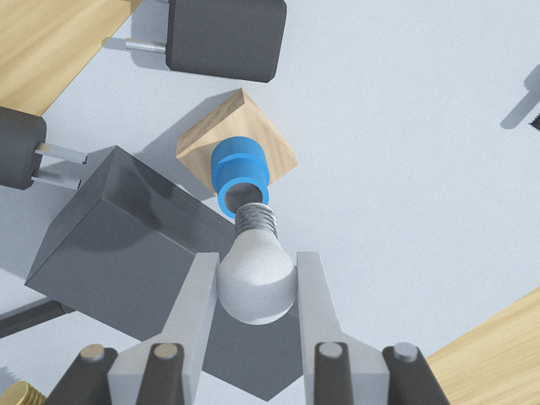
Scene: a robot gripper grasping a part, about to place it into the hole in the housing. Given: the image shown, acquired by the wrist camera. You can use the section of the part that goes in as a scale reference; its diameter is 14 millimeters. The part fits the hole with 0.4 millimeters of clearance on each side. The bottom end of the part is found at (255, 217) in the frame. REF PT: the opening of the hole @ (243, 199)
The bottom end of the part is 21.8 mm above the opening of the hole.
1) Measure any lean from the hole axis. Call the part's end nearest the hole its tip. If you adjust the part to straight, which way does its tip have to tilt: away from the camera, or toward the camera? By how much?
Away from the camera, 5 degrees
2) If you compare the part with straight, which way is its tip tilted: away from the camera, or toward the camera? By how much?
Toward the camera, 5 degrees
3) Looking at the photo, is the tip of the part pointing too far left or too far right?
It's pointing too far right.
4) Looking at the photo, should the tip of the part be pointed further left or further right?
It should be pointed further left.
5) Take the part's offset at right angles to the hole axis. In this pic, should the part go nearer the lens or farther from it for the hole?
Farther
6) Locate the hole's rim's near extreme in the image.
(240, 182)
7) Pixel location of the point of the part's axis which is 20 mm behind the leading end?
(256, 259)
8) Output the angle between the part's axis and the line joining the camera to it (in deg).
40
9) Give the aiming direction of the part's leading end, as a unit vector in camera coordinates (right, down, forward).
[-0.04, -0.63, 0.78]
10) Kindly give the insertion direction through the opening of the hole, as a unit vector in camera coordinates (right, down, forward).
[-0.12, -0.55, 0.83]
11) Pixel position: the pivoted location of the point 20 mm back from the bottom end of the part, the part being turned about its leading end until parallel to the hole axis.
(261, 254)
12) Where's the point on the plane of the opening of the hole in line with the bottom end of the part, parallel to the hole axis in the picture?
(249, 183)
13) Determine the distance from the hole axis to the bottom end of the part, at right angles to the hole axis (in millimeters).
7
